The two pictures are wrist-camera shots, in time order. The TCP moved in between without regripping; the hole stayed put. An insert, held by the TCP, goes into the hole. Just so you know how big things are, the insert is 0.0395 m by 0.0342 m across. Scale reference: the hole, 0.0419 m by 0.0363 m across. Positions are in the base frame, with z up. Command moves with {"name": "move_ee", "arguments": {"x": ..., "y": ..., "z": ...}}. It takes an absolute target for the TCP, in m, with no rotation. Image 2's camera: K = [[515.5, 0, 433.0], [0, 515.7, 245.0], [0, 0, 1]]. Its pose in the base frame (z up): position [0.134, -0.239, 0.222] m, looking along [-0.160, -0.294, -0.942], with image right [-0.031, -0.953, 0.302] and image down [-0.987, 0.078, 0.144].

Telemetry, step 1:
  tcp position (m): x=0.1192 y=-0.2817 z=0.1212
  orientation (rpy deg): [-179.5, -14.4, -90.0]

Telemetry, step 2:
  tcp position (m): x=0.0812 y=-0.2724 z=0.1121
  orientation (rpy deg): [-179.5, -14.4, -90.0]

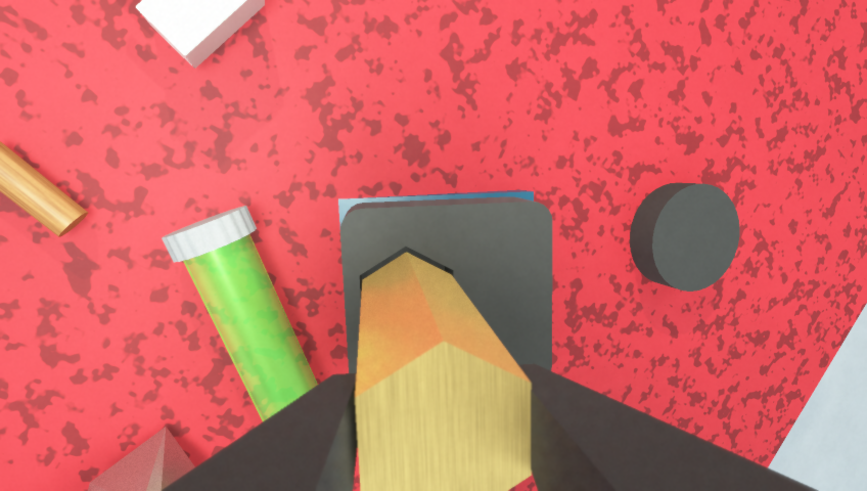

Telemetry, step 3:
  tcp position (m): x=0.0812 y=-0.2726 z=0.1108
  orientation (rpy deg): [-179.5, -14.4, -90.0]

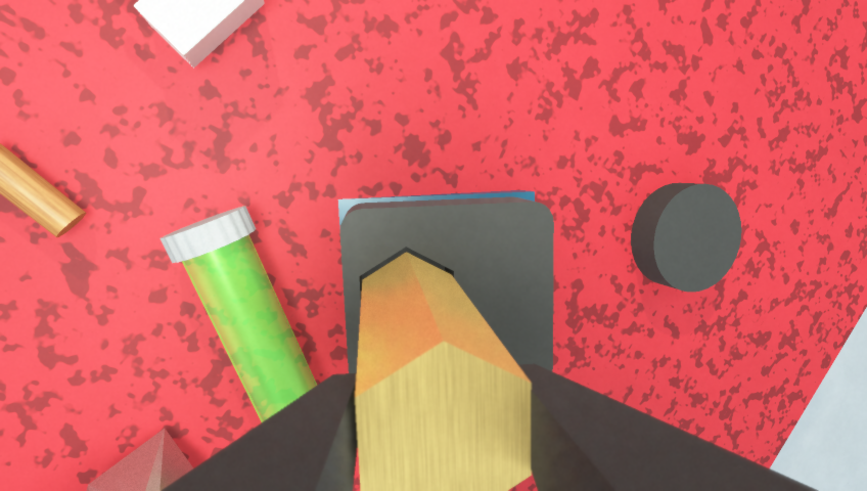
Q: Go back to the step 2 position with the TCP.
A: {"name": "move_ee", "arguments": {"x": 0.0812, "y": -0.2724, "z": 0.1121}}
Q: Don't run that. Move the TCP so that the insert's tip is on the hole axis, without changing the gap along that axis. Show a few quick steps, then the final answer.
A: Now at x=0.0812 y=-0.2726 z=0.1108
Move by x=0.0008 y=0.0000 z=0.0000
x: 0.0812 + 0.0008 = 0.0820
y: -0.2726 + 0.0000 = -0.2726
z: 0.1108 + 0.0000 = 0.1108
Answer: {"name": "move_ee", "arguments": {"x": 0.0820, "y": -0.2726, "z": 0.1108}}
